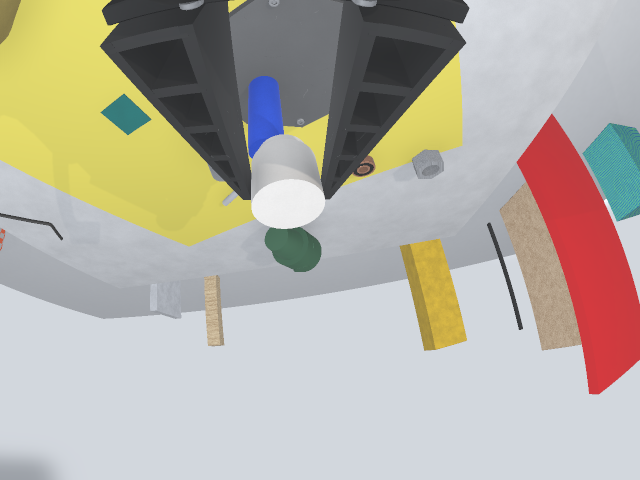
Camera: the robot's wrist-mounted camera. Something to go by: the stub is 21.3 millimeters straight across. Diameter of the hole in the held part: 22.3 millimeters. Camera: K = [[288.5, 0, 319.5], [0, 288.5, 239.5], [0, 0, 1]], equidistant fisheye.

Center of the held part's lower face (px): (282, 154)
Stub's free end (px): (267, 151)
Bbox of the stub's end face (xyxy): [248, 138, 285, 162]
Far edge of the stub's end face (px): (268, 162)
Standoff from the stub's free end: 3 mm
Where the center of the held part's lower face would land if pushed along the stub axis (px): (282, 150)

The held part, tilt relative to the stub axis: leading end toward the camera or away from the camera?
Away

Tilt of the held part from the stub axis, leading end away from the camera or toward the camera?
Away

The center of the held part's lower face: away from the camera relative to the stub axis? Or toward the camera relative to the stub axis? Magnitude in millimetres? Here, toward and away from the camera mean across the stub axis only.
Away, 1 mm
